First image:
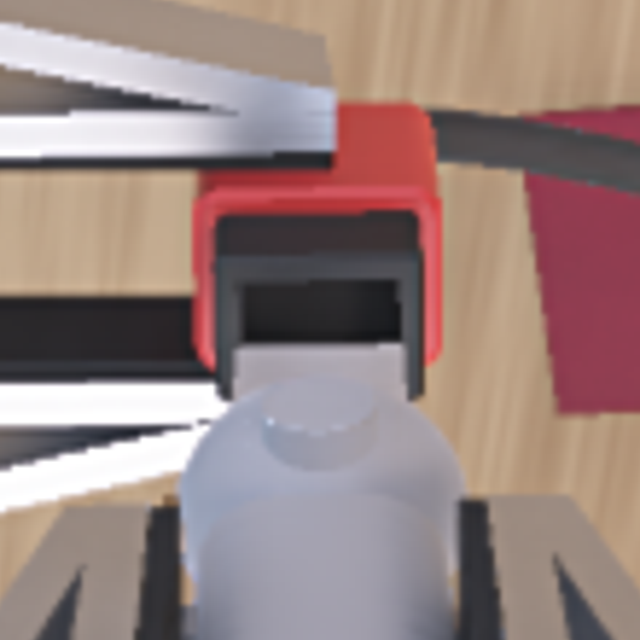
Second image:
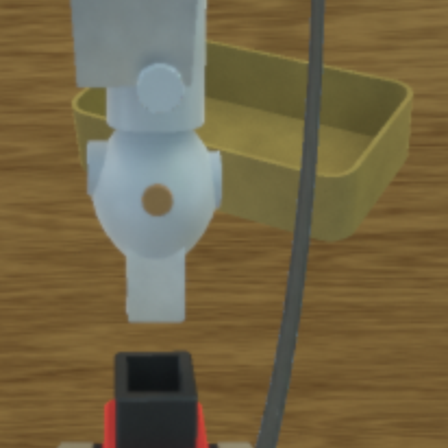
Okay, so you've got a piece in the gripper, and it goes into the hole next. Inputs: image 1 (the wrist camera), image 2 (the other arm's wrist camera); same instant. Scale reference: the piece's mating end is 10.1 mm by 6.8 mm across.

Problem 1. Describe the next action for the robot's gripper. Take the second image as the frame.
It's lined up and straight, so push it straight in.
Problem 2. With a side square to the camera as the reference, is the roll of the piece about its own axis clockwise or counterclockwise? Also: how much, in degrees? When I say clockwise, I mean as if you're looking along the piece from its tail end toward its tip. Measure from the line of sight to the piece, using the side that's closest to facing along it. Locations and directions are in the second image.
2° counterclockwise
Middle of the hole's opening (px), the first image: [319, 331]
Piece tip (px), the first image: [320, 394]
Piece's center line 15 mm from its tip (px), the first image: [322, 509]
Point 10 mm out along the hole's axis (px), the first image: [320, 399]
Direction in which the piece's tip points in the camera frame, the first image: [-0.02, -0.37, 0.93]
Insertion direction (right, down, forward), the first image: [-0.02, -0.37, 0.93]
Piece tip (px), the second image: [154, 306]
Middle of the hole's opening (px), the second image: [154, 373]
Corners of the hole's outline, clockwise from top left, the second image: [126, 356], [179, 355], [184, 391], [127, 392]
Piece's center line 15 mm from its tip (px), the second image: [154, 190]
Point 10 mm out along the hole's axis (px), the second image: [154, 301]
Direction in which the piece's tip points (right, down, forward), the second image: [0.00, 0.91, 0.41]
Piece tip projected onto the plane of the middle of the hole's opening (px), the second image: [154, 373]
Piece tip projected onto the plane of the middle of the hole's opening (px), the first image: [319, 331]
